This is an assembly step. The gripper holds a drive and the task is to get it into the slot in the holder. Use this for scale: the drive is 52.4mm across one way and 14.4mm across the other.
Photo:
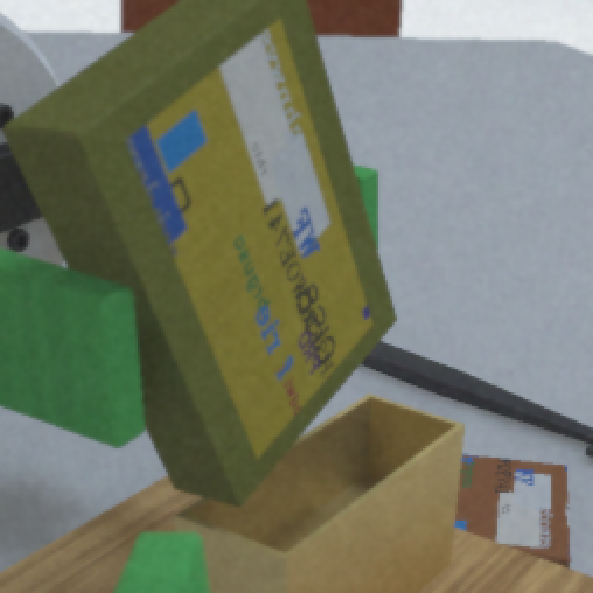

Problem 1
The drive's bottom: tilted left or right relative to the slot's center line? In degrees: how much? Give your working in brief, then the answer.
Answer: Bottom at (293, 402)
50 mm back along its center line: (204, 163)
If it were straight, that would be at (303, 131)
The difference has a component of 94.3 px left
At about 6.31 px/mm, that's 94.3 / 6.31 = 14.9 mm
Its top leans asin(14.9 / 50) = 17° that way, so its bottom points right
=> 17 deg right
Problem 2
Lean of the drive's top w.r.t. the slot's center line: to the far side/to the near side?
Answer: near side
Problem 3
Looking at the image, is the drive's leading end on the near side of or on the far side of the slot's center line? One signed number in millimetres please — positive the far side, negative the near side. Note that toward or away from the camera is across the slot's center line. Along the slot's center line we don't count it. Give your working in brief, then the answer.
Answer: Bottom at (293, 402), slot at (333, 465)
Gap along the axis ≈ 10.3 mm
Pushed straight in, it lands at (291, 451)
Its miss has a component of 12.4 px to the far side
Scale that way ≈ 2.58 px/mm
Offset = 12.4 / 2.58 = 4.8 mm
=> 4.8
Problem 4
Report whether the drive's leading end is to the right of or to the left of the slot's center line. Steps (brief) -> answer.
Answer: Bottom at (293, 402), slot at (333, 465)
Gap along the axis ≈ 10.3 mm
Pushed straight in, it lands at (291, 451)
Its miss has a component of 42.4 px left
Scale that way ≈ 5.45 px/mm
Offset = 42.4 / 5.45 = 7.8 mm
=> left
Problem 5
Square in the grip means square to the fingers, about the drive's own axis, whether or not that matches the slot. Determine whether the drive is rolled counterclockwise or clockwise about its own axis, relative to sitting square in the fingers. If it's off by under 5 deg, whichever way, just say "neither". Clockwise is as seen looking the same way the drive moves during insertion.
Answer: neither
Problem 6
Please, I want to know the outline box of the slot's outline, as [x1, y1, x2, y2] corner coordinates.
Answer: [185, 397, 456, 553]
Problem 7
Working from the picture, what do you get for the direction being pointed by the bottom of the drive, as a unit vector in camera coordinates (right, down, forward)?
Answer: [0.17, 0.75, 0.64]
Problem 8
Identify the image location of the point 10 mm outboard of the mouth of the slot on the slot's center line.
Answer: (336, 417)
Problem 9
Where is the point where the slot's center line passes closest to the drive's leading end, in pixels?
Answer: (336, 415)
